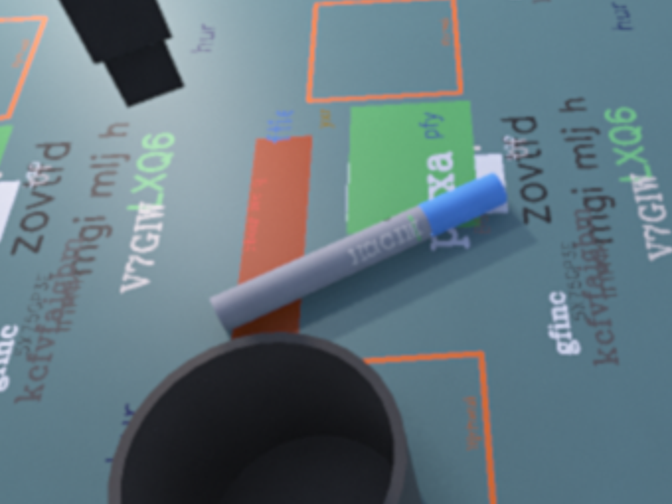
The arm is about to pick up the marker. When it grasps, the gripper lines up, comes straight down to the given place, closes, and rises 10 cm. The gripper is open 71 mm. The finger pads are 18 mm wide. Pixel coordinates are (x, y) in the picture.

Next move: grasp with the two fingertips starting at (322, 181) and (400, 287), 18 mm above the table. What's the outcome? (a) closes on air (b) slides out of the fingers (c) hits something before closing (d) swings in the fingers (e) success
a
